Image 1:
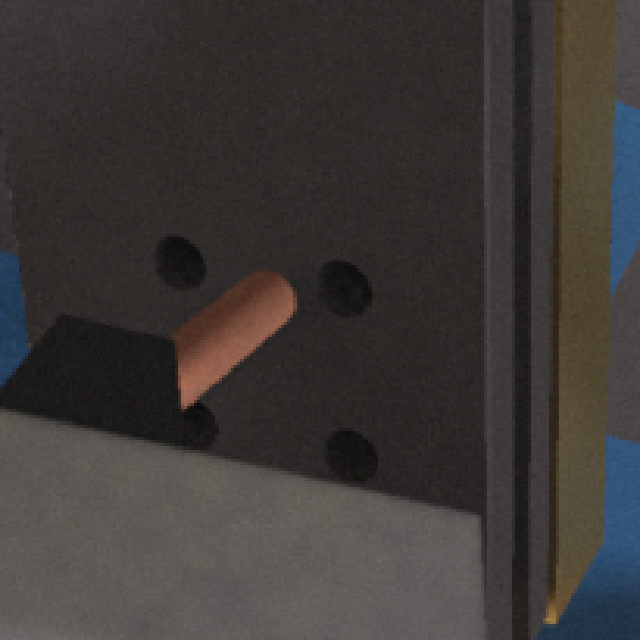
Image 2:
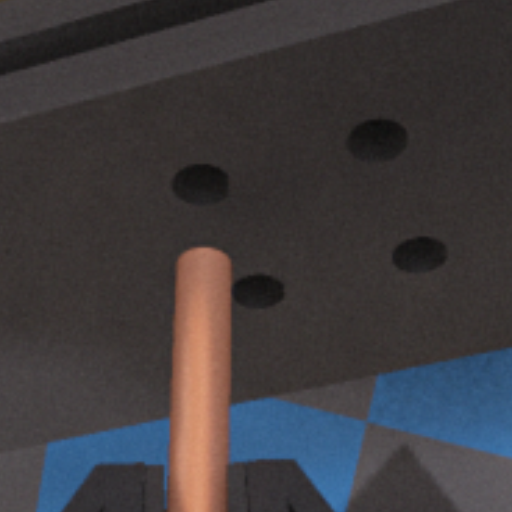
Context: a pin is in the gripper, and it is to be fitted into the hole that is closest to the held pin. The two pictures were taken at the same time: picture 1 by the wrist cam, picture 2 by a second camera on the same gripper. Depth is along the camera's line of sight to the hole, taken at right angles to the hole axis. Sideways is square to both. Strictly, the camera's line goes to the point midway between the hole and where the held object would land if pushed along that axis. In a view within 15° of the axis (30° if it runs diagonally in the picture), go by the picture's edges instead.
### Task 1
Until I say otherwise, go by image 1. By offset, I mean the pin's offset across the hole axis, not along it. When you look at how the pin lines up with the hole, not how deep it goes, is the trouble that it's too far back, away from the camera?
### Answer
Yes

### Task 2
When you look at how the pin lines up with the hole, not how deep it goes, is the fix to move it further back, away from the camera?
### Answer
No

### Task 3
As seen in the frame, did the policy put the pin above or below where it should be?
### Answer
Above
